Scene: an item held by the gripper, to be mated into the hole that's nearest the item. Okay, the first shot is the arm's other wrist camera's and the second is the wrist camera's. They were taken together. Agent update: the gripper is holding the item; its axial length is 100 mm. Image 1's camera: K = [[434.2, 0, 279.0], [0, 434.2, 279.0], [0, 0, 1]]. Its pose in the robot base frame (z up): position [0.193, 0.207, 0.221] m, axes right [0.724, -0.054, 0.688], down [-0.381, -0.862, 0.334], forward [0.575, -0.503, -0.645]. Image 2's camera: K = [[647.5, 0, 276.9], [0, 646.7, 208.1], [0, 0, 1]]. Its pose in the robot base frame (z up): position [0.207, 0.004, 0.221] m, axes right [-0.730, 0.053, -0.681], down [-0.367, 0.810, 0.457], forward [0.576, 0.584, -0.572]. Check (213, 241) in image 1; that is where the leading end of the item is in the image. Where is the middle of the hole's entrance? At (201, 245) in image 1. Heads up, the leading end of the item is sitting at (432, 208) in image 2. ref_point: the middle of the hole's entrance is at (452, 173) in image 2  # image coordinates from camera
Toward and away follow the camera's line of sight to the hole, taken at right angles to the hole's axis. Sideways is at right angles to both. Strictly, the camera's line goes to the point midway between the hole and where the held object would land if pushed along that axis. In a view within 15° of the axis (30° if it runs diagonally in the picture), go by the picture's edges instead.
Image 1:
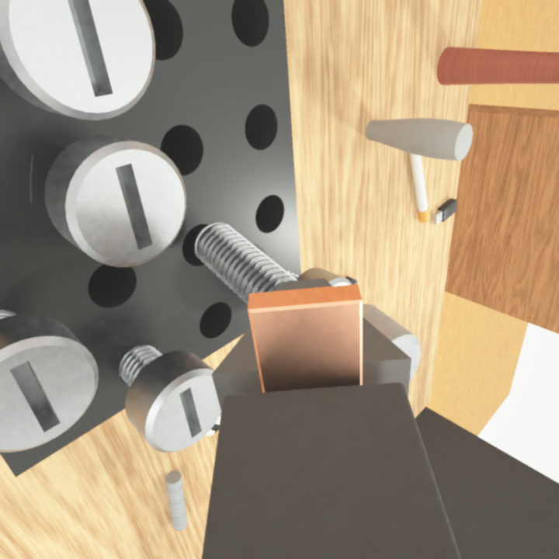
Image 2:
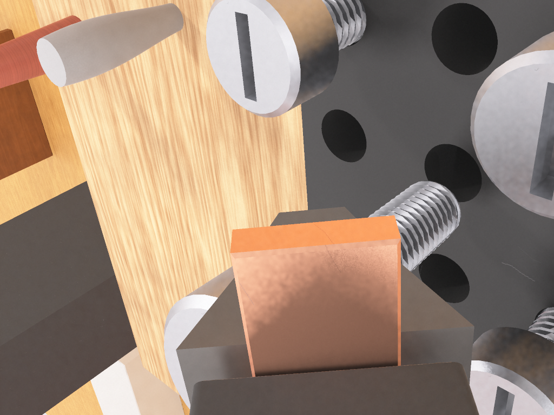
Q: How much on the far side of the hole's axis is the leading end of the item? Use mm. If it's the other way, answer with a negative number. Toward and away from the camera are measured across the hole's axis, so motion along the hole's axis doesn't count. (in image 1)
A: -5.1
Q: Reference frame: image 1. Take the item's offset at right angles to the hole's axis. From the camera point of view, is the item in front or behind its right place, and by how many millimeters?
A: In front, 5.1 mm
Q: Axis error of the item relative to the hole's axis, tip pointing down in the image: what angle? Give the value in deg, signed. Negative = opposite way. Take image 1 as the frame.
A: -11
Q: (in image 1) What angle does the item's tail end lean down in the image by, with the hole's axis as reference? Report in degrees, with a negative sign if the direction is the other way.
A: +11
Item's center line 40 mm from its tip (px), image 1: (266, 287)
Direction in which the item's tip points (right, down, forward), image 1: [-0.61, -0.50, 0.61]
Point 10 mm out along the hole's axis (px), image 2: (435, 187)
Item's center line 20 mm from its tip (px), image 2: (403, 233)
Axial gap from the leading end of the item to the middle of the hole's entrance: 12.5 mm
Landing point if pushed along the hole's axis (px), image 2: (453, 191)
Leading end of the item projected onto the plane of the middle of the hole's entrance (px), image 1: (197, 233)
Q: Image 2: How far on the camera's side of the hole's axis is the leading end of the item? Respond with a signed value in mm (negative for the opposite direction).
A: -4.6
